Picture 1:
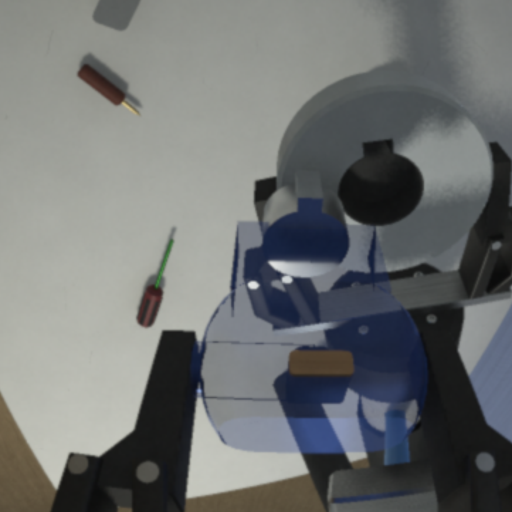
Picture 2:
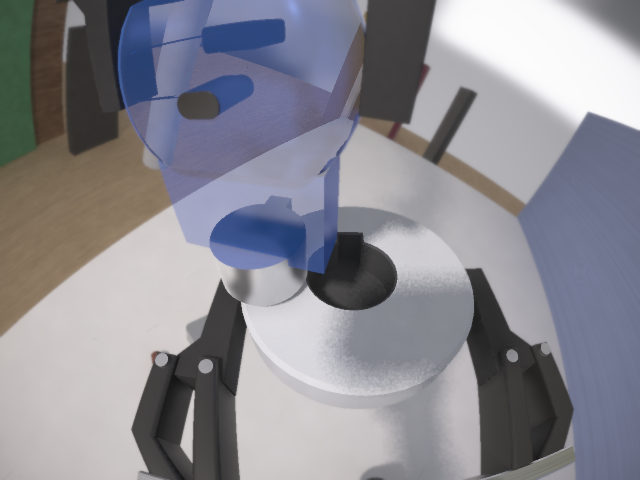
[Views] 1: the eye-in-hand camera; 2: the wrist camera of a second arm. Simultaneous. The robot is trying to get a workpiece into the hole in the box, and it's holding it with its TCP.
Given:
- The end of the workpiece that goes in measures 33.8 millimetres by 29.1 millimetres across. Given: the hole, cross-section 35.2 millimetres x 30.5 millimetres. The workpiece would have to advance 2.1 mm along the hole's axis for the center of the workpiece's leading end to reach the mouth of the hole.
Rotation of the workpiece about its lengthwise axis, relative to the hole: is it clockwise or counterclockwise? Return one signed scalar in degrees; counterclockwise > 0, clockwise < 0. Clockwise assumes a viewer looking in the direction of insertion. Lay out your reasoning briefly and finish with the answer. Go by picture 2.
Across its tip, its midline runs from (230, 263) to (303, 281)
Matched to the hole, that would run from (226, 270) to (305, 273)
So it's rolled about 14° clockwise
So: -14
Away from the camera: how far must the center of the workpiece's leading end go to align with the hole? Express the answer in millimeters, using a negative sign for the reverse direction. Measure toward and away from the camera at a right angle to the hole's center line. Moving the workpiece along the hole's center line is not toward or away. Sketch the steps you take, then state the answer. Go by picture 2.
Picture 2: tip at (265, 272), hole at (351, 271)
Picture 1: tip at (303, 213), hole at (381, 191)
Let g be the gap along the axis, d the offset away from picture 2's camera, and s the offset to the right in picture 2
s ≈ -29.4 mm
In picture 2 it looks -3.5 mm out along the axis: 0.66 g + 0.73 d + 0.16 s = -3.5
In picture 1 it looks -1.4 mm out along the axis: 0.59 g - 0.81 d + 0.09 s = -1.4
Solving: g = 2.0 mm, d = -0.1 mm
So: 0.1
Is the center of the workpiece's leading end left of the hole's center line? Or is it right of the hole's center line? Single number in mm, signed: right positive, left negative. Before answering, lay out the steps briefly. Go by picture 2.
Tip at (265, 272), hole at (351, 271)
Gap along the axis ≈ 2.1 mm
Pushed straight in, it lands at (265, 276)
Its miss has a component of 86.4 px left
Scale that way ≈ 2.94 px/mm
Offset = 86.4 / 2.94 = 29.4 mm
So: -29.4
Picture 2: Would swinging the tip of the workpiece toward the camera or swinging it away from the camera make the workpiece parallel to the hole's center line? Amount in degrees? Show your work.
If it were straight, the workpiece would be seen about 42° from end-on
It's seen about 42° from end-on
Its back end leans 42 - 42 = 0°
So: 0 degrees
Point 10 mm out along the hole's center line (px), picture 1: (387, 207)
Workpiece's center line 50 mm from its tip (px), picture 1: (311, 323)
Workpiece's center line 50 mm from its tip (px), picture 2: (239, 129)
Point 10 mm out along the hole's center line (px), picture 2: (353, 251)
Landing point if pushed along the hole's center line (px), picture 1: (303, 210)
